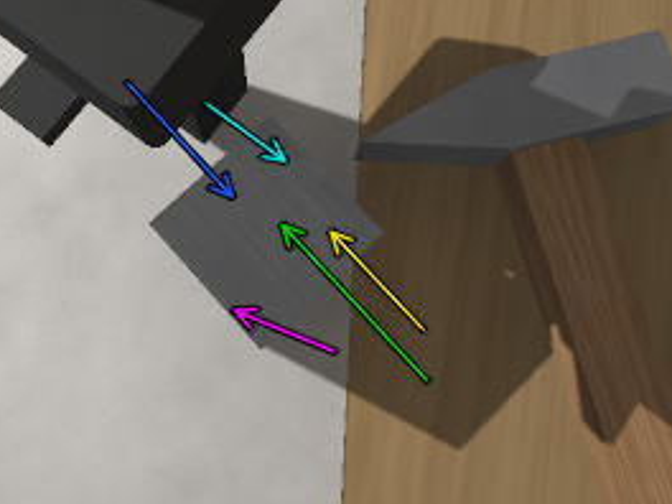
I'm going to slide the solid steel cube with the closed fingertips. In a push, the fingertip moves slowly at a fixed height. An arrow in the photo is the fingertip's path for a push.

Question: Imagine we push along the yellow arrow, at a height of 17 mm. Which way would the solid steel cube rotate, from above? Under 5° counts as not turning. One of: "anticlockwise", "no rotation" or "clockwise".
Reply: anticlockwise
